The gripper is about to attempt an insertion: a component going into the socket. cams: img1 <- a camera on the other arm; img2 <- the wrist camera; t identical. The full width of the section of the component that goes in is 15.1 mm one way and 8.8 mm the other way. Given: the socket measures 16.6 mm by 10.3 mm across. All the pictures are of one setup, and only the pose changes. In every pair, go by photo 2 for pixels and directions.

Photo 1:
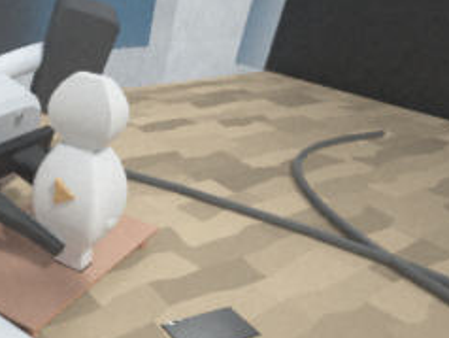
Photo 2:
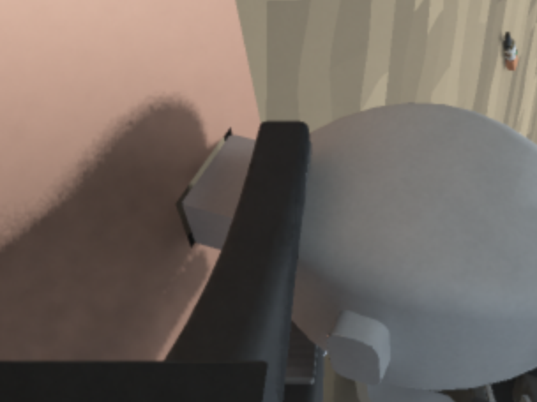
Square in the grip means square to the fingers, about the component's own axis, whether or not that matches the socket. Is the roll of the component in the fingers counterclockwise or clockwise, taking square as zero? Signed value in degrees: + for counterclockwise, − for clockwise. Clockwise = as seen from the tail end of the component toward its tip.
0.0

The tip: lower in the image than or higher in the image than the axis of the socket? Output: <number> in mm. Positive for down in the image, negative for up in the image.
0.0

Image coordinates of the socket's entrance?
(211,187)

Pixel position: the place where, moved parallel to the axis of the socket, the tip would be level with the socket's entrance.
(211,187)

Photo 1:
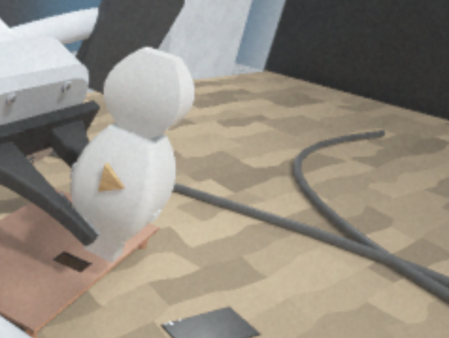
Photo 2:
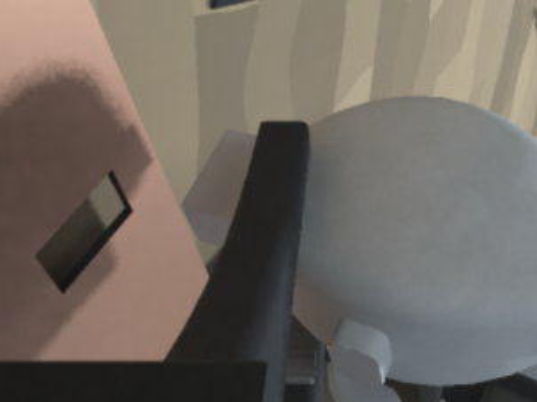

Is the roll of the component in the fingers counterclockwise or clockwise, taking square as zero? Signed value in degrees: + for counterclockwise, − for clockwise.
6.7

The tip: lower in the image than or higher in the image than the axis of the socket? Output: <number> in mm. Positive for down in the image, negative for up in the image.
-13.5

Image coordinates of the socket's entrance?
(87,232)

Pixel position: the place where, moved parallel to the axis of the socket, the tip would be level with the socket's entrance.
(148,159)
